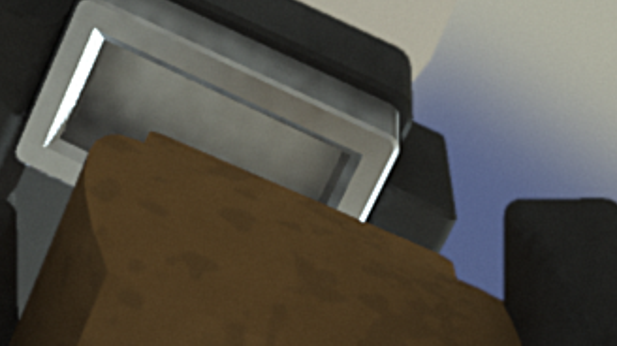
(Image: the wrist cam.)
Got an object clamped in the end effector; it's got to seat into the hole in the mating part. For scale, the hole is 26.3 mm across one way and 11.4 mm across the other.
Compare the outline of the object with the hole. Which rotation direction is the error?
Counterclockwise
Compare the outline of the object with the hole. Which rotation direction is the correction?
Clockwise
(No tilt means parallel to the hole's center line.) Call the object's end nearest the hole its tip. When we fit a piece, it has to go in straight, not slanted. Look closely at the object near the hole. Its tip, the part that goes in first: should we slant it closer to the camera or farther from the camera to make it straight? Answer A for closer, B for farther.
A
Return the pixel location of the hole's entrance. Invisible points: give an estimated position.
(201, 150)
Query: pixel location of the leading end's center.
(274, 251)
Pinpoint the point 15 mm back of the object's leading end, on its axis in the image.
(263, 338)
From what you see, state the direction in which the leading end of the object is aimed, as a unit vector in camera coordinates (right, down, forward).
[0.08, -0.07, 0.99]
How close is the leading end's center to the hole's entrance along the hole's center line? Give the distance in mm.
18 mm
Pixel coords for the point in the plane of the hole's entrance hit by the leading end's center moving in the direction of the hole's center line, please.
(294, 160)
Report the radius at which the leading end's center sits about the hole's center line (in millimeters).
9 mm
